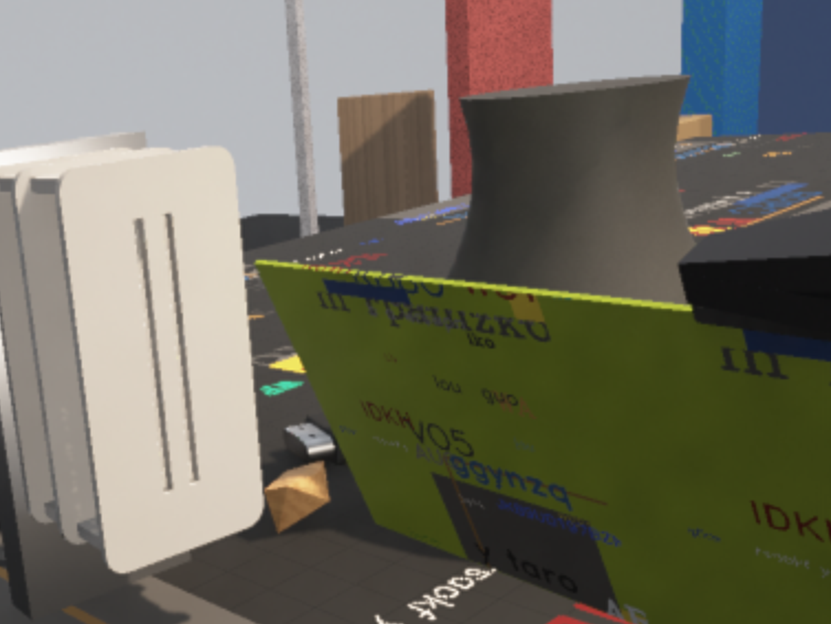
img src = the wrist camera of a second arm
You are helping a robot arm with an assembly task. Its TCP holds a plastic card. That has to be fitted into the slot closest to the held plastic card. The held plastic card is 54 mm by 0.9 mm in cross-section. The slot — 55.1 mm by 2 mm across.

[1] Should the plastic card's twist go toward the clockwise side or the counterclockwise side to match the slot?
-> clockwise
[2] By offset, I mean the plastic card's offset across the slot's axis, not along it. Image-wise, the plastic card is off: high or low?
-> Low
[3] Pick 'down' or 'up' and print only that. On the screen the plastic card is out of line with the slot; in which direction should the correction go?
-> up
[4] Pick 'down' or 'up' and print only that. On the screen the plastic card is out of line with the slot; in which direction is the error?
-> down
